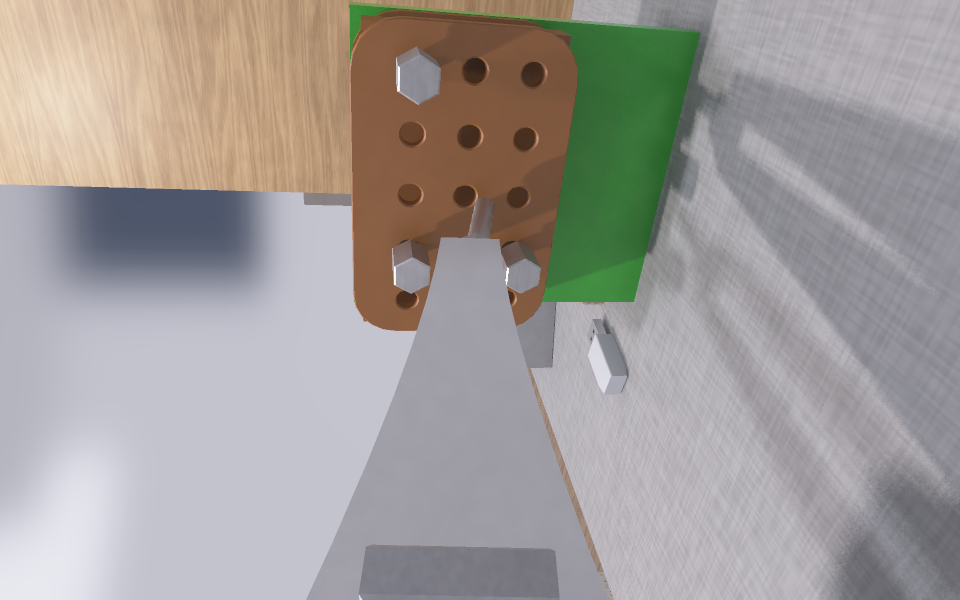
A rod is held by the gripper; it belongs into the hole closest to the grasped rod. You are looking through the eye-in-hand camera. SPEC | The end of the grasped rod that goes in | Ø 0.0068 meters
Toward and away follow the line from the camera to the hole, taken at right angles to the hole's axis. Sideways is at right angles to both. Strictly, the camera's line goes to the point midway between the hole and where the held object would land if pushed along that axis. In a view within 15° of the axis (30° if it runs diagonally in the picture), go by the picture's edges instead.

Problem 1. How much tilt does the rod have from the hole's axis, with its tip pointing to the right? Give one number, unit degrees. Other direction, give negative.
20

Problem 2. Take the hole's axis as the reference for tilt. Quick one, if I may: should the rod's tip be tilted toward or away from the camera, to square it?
Away

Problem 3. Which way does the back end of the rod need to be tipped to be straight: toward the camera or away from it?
The back end needs to be tipped toward the camera.

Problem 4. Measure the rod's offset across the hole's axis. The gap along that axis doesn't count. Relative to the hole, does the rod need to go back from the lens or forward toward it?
Forward toward the lens, 3 mm.

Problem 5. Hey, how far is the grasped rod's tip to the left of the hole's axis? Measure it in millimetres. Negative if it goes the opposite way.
-5

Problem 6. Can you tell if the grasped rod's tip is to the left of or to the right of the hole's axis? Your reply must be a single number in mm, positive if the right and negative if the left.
5

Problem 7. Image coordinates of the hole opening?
(465, 196)

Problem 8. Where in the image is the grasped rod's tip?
(485, 204)

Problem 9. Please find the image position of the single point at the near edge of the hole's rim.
(461, 186)

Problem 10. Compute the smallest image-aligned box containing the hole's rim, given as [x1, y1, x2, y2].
[454, 186, 476, 207]

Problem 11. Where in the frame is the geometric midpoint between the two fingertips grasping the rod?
(469, 262)

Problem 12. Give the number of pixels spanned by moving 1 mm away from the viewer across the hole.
2.7

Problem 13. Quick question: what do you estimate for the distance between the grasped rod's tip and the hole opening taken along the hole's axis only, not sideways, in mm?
6 mm

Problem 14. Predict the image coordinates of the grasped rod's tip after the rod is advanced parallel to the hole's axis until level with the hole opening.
(482, 197)
